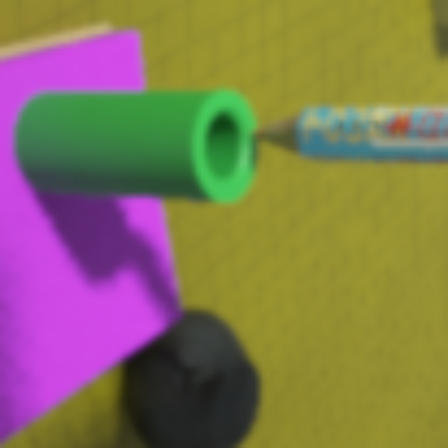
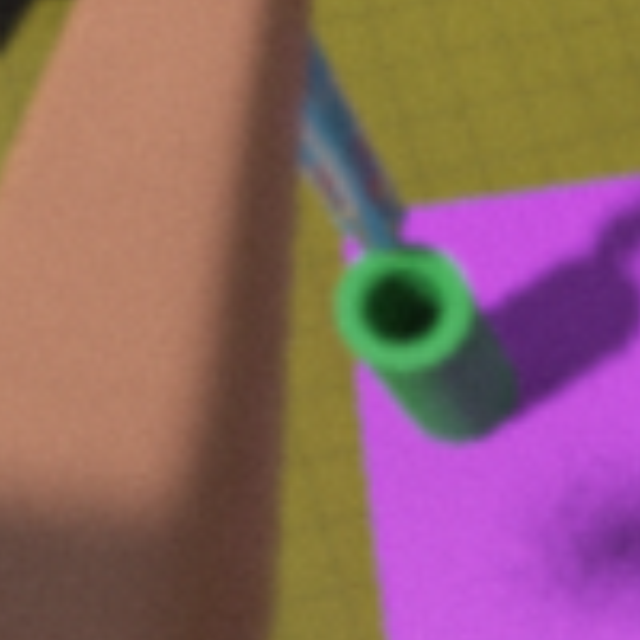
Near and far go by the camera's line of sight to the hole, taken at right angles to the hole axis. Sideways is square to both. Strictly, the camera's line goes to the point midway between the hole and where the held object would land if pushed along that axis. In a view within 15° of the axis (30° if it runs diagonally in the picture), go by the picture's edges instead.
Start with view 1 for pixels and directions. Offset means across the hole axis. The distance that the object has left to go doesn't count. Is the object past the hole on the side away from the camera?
Yes

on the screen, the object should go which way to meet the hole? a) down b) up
a
